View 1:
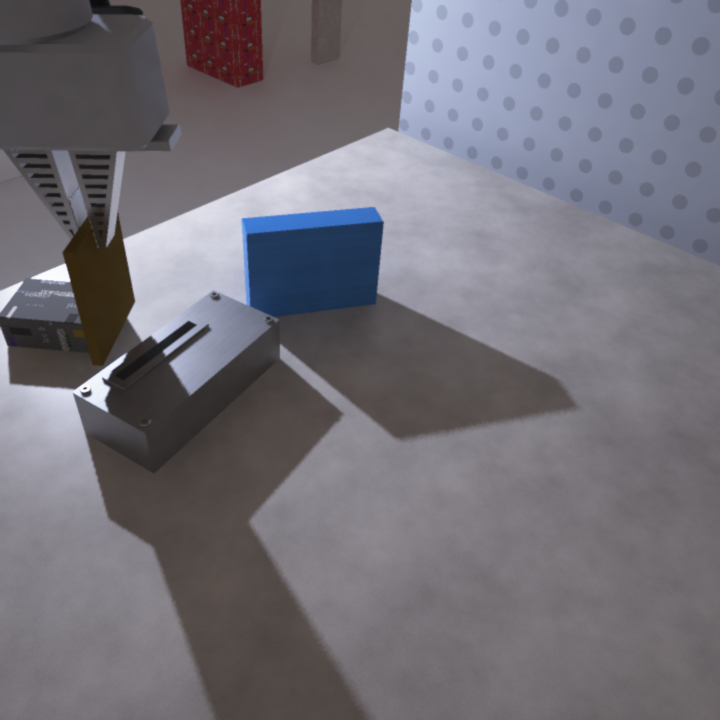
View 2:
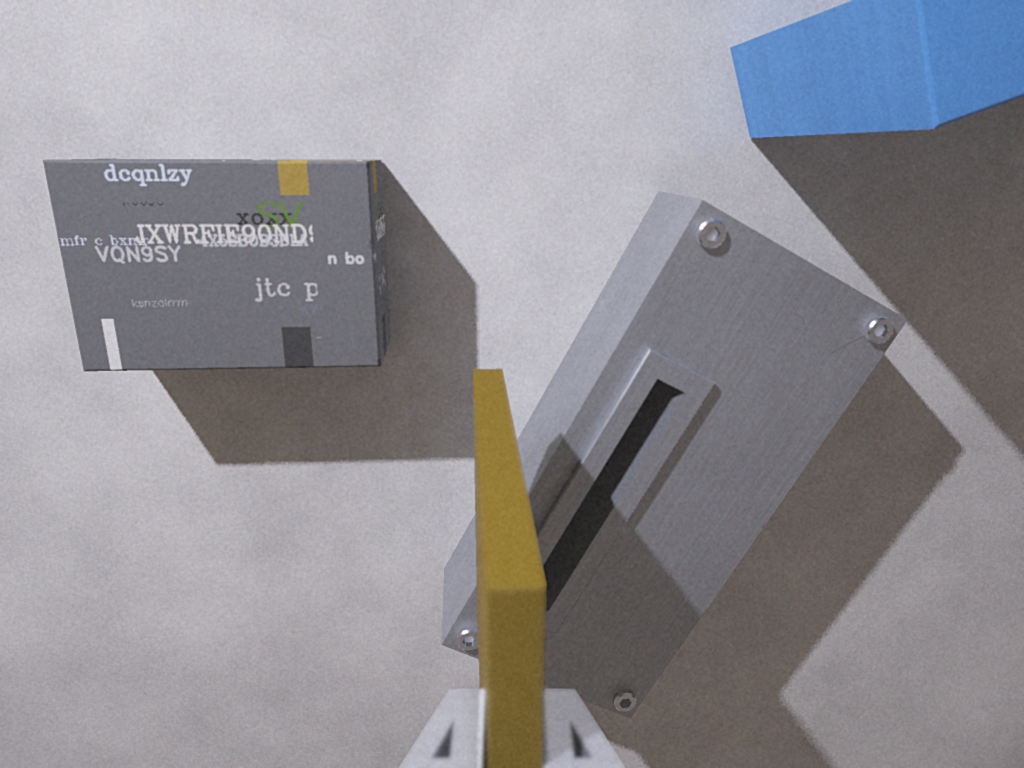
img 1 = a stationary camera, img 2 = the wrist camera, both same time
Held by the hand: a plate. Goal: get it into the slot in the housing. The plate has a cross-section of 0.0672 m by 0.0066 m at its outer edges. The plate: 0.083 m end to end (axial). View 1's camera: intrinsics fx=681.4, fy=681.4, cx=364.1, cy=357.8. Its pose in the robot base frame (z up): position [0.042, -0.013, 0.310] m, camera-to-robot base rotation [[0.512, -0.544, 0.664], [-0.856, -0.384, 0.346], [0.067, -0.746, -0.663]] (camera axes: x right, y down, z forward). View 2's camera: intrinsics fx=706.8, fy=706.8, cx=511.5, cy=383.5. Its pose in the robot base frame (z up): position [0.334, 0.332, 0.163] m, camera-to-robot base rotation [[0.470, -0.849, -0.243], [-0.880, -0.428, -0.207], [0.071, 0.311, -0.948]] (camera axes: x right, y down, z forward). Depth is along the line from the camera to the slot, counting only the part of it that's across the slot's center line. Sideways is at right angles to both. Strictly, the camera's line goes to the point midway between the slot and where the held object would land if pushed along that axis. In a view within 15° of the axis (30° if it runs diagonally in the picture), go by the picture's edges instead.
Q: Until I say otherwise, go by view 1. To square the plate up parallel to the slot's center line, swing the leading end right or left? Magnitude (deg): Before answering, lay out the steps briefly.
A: Leading end at (115, 331)
50 mm back along its center line: (100, 268)
If it were straight, that would be at (100, 268)
The difference has a component of 0.0 px left
At about 1.73 px/mm, that's 0.0 / 1.73 = 0.0 mm
Its back end leans asin(0.0 / 50) = 0° that way
So: 0°
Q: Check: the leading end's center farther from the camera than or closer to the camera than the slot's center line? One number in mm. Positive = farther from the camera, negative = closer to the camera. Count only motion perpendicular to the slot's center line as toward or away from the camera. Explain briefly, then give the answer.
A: View 1: leading end at (115, 331), slot at (157, 349)
View 2: leading end at (489, 504), slot at (600, 501)
Let g be the gap along the axis, d the offset away from view 1's camera, and s the offset to the right in view 1
s ≈ -24.2 mm
In view 1 it looks 15.6 mm out along the axis: 0.76 g + 0.64 d + 0.02 s = 15.6
In view 2 it looks -8.7 mm out along the axis: 0.5 g - 0.87 d - 0.03 s = -8.7
Solving: g = 8.1 mm, d = 15.5 mm
So: 15.5
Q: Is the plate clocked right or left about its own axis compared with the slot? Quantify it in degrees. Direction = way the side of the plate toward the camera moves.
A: Right, 28°
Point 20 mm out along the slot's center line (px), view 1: (153, 325)
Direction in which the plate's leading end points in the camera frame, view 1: [-0.07, 0.75, 0.66]
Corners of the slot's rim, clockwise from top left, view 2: (657, 378), (685, 392), (548, 611), (521, 600)
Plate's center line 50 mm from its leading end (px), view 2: (500, 643)
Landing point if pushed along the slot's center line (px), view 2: (487, 488)
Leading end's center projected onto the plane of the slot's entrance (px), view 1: (117, 341)
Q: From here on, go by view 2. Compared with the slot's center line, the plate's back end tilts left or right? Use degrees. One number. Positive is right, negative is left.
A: 0
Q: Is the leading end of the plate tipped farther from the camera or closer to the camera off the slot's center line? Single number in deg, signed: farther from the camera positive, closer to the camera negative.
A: 0
